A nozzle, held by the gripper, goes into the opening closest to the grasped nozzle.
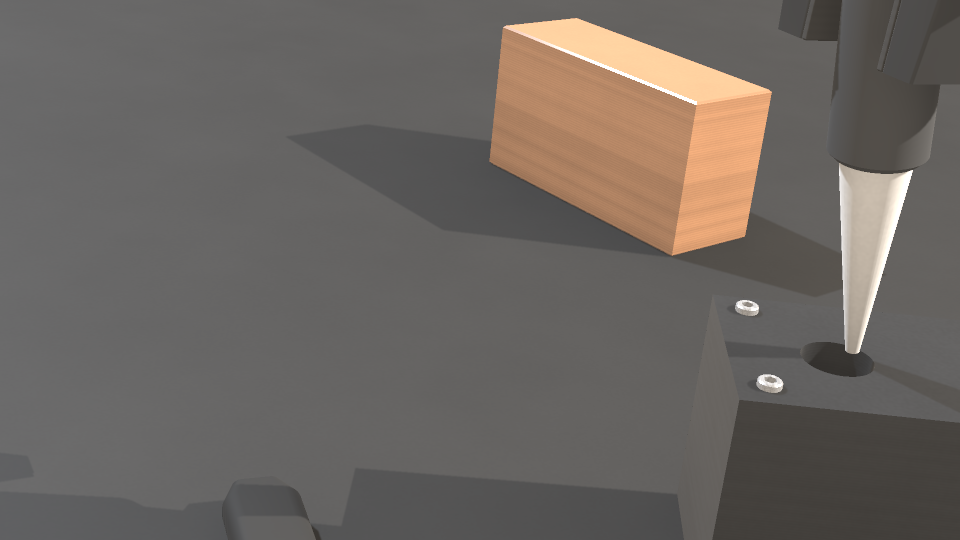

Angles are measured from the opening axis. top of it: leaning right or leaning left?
left
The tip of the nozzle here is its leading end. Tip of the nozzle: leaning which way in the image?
Right
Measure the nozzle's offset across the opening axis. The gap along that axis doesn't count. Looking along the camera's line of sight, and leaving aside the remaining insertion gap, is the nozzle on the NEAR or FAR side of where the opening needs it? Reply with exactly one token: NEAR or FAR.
FAR
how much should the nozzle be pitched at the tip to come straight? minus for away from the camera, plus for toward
+5°
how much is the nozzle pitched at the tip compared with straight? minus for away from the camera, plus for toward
-5°
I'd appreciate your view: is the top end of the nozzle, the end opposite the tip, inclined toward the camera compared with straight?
Yes
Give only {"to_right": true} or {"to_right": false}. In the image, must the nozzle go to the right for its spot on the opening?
{"to_right": false}
